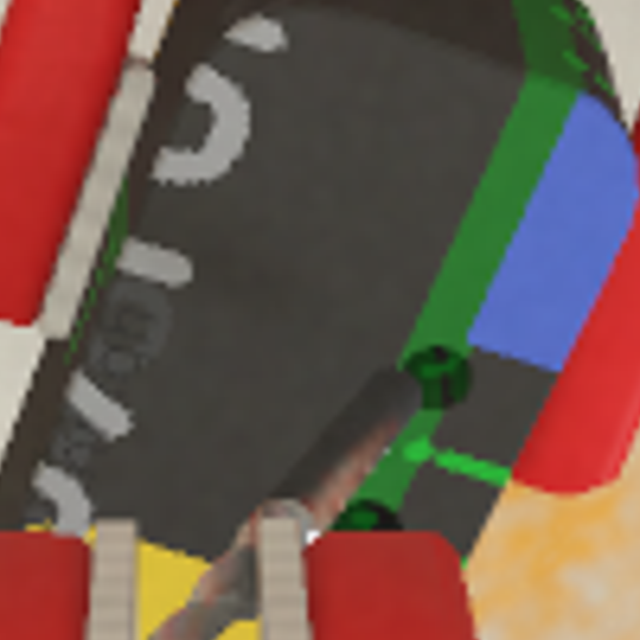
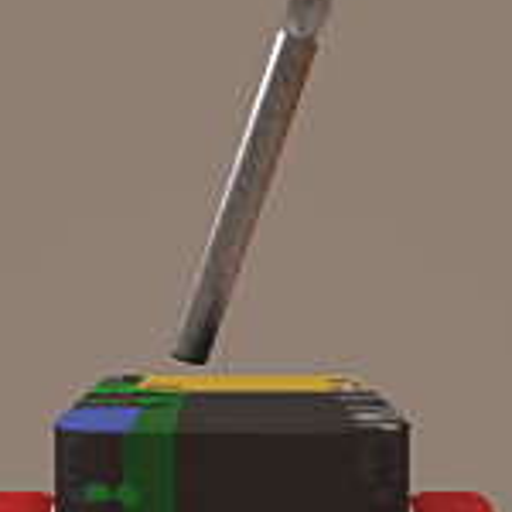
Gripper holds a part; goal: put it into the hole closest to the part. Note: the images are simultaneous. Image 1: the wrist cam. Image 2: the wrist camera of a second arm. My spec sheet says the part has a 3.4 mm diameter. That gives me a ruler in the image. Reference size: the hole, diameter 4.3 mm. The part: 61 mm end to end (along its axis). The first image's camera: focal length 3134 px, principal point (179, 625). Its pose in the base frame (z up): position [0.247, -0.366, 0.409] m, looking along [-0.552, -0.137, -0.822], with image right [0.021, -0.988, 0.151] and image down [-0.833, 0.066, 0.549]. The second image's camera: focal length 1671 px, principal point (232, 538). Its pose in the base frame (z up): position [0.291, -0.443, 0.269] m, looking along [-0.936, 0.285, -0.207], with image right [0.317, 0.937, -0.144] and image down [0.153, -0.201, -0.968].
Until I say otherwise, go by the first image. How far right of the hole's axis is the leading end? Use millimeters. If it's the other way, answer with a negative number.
-2.4
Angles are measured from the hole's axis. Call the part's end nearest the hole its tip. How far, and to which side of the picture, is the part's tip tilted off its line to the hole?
13.2° to the right
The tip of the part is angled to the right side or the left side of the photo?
It is angled to the right side.
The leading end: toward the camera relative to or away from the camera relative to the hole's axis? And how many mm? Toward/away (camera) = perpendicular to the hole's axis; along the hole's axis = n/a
Toward, 1.6 mm
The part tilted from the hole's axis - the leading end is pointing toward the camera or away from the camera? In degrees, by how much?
Away, 16.2°
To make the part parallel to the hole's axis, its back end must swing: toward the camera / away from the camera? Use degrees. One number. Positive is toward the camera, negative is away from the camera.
-16.2
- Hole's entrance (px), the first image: (435, 379)
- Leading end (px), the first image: (394, 393)
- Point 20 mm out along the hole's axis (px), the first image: (459, 561)
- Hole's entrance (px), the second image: (152, 404)
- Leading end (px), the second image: (186, 359)
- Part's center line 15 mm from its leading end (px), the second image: (247, 184)
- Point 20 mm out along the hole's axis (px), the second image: (150, 157)
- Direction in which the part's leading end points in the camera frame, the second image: [-0.33, 0.90, 0.28]
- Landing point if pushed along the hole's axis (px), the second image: (186, 405)
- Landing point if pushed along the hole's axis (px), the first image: (391, 361)
